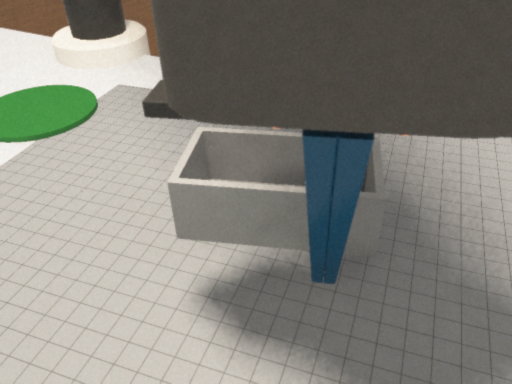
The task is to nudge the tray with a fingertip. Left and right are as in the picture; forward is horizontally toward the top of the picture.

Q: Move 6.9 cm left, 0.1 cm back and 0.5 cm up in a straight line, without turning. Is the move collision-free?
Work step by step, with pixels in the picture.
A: Path of the gripper's tip: (323, 279) to (152, 274)
Height above the table: 1.6 cm to 2.2 cm
Nothing is in the way.
Answer: Yes.
